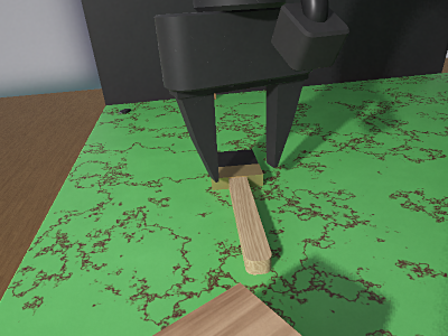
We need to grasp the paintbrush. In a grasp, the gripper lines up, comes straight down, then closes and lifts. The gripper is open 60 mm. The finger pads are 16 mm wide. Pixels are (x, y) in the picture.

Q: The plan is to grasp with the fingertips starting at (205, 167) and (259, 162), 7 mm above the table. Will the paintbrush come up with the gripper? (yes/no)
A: yes
